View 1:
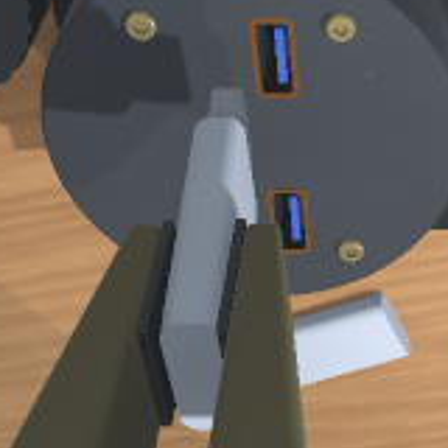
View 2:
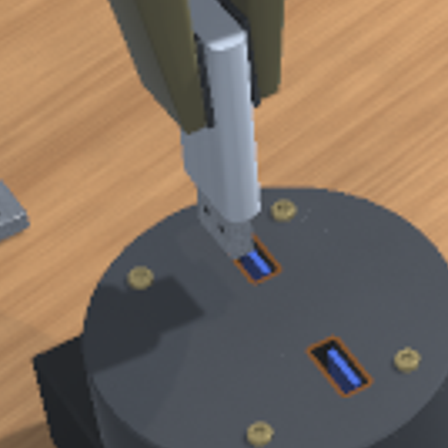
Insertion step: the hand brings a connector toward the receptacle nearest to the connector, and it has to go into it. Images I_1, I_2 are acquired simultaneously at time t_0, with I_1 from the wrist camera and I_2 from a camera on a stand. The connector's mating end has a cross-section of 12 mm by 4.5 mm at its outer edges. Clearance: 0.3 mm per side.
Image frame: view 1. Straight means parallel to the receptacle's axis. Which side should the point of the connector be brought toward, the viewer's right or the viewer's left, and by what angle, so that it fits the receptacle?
The viewer's right, 2.3°
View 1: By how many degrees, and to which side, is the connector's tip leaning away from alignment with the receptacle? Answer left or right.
2.3 degrees, left
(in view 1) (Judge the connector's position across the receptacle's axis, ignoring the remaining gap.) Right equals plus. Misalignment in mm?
-4.5 mm
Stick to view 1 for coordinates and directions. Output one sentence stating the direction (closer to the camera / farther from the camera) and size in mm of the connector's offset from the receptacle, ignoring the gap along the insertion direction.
The connector is 5.0 mm farther from the camera.
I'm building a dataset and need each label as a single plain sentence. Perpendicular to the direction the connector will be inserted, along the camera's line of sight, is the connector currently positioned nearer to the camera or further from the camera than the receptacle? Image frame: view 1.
It is positioned further from the camera.
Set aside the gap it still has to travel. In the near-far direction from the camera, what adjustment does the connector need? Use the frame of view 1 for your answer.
Move it nearer the camera.
